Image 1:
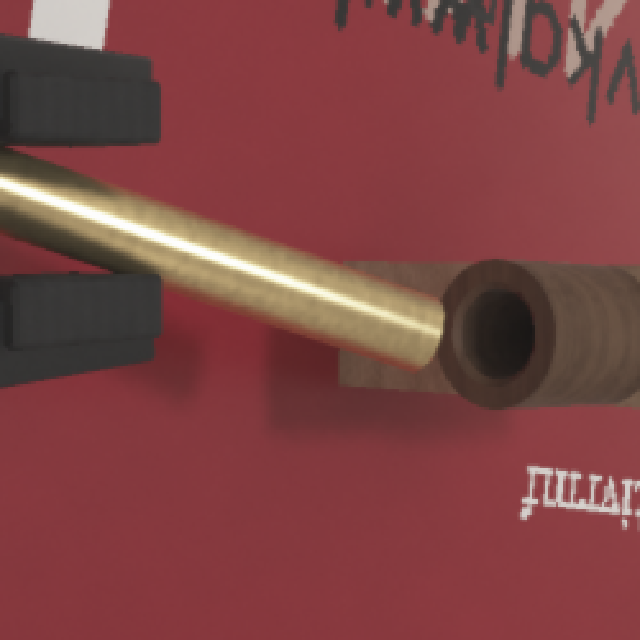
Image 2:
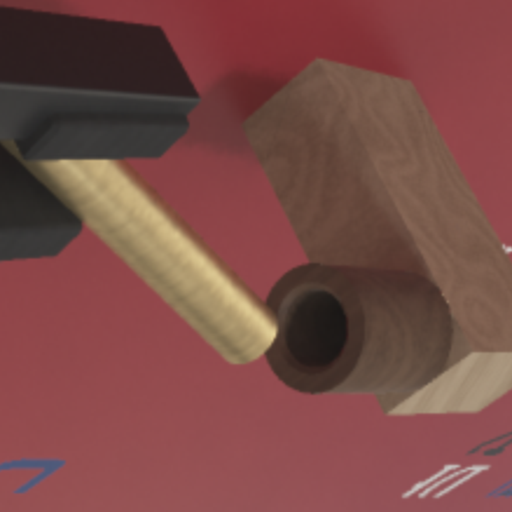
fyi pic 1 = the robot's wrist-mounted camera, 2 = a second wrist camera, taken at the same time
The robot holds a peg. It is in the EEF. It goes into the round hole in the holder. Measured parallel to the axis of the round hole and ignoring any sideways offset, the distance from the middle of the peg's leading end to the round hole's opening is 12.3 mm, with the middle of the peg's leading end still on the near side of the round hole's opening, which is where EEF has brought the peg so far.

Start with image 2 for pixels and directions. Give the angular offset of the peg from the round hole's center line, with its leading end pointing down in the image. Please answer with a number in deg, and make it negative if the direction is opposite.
30
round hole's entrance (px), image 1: (493, 333)
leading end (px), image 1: (426, 335)
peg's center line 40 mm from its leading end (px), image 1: (40, 203)
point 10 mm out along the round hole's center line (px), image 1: (431, 333)
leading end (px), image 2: (250, 336)
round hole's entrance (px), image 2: (311, 328)
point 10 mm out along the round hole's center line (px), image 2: (259, 326)
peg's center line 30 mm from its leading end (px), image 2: (96, 183)
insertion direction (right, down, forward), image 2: [0.62, 0.11, 0.78]
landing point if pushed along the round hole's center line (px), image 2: (314, 338)
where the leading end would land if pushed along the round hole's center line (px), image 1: (503, 336)
